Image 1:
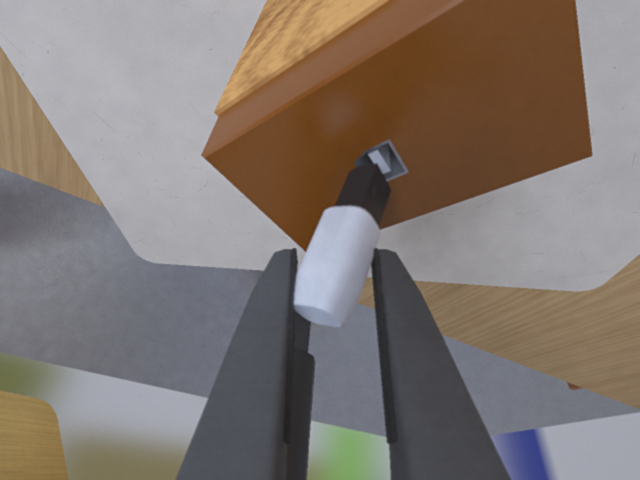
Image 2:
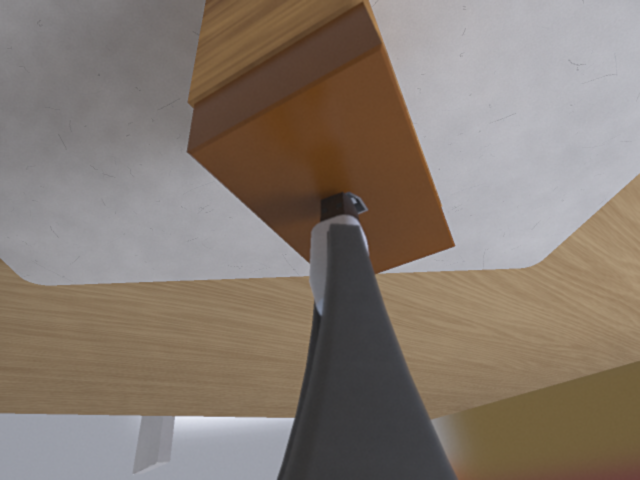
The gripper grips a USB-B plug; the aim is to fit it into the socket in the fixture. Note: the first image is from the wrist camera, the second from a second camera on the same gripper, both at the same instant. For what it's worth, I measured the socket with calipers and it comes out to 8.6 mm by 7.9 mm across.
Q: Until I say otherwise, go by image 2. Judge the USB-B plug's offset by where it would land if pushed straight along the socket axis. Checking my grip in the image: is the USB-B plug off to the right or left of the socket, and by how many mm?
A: Left, 1.5 mm

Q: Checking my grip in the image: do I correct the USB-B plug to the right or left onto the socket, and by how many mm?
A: Right, 1.5 mm

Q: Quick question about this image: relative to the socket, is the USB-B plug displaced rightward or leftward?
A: It's displaced leftward.

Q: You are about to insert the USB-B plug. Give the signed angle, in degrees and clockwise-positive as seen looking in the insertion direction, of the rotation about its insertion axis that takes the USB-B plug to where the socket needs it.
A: -4°

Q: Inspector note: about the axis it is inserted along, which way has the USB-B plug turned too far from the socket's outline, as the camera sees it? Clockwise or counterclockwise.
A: clockwise

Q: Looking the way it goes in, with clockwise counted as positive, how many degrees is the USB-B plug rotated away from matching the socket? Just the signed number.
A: +4

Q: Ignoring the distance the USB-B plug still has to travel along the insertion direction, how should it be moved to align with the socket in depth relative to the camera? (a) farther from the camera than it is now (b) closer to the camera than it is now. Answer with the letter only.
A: a

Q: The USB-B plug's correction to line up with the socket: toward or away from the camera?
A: Away

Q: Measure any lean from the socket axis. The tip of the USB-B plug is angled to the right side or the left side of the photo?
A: It is angled to the right side.

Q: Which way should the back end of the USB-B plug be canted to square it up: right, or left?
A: It should be canted right.

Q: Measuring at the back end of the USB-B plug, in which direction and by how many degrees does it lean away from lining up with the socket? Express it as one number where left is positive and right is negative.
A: +4°

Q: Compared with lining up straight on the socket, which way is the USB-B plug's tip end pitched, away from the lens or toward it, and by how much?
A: Away from the lens, 18°

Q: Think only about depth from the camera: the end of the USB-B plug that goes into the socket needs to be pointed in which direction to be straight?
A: Toward the camera

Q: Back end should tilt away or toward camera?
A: away
